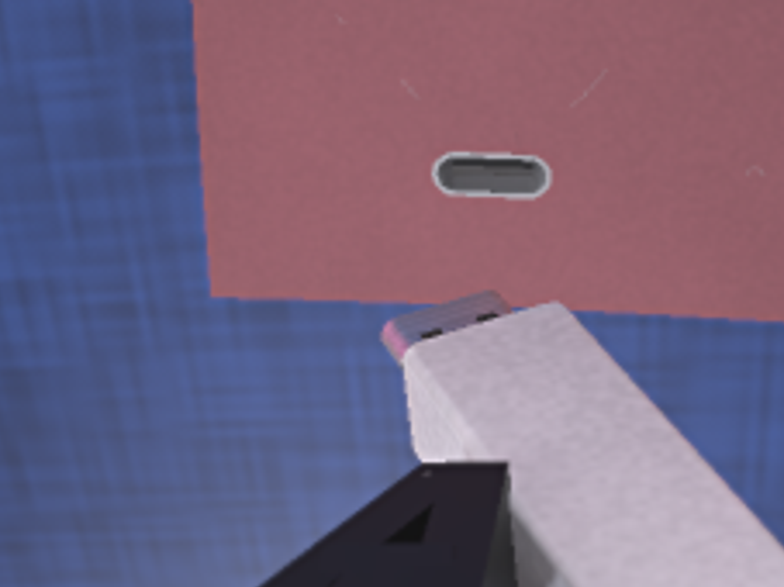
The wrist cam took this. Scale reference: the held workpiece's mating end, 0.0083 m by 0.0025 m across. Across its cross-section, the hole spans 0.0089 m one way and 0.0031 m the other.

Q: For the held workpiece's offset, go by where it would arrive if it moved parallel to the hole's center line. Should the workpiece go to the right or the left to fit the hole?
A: It should go to the right.

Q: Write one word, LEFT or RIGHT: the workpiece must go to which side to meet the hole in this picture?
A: RIGHT

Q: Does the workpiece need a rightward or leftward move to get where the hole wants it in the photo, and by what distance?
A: Rightward, 1.8 mm

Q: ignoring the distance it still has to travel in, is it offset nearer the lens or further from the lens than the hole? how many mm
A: nearer the lens, 4.5 mm

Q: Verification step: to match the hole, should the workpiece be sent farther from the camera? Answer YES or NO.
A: YES

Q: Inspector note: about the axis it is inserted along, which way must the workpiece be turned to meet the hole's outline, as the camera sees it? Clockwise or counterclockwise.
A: clockwise

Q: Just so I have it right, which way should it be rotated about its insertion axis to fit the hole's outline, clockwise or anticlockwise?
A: Clockwise

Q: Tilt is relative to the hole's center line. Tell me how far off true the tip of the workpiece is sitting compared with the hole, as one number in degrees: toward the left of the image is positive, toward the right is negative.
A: 27°

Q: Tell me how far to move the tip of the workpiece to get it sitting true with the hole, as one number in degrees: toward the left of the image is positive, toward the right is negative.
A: -27°

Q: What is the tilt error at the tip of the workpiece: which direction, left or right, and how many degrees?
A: Left, 27°
